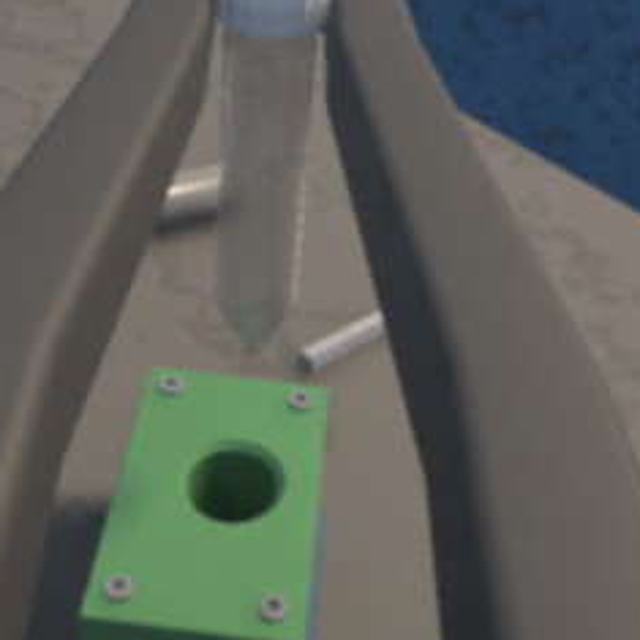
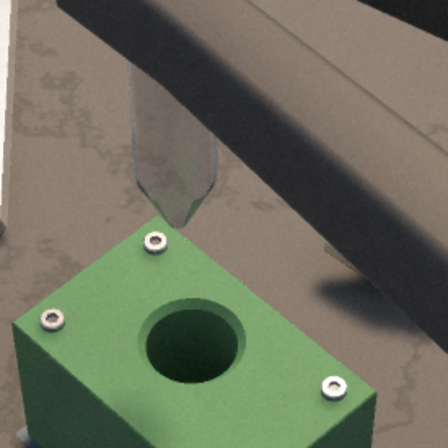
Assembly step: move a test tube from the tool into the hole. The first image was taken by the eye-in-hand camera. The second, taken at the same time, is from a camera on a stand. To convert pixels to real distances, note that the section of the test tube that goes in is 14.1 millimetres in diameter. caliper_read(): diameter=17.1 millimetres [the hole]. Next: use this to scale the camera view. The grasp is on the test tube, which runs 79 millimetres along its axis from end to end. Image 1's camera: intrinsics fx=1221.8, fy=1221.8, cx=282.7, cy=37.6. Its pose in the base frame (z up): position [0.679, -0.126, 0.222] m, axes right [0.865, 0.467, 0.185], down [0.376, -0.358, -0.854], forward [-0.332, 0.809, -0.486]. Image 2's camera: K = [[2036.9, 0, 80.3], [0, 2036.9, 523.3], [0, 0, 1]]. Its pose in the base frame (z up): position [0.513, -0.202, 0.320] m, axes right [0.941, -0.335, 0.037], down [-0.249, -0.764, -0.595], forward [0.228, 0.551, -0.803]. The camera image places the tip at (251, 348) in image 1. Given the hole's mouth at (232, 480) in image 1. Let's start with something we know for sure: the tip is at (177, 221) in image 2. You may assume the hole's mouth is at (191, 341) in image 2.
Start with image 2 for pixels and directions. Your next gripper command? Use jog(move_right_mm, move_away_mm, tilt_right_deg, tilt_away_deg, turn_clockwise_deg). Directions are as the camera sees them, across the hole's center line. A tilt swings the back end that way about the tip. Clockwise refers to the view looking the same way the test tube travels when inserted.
jog(1.9, -4.8, 0, 0, 0)
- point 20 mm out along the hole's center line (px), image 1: (236, 401)
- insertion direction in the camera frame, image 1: [-0.06, 0.87, 0.48]
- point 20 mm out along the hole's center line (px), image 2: (190, 273)
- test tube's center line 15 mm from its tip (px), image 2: (175, 163)
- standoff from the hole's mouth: 28 mm
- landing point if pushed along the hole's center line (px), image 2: (180, 320)
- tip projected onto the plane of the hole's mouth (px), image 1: (245, 461)
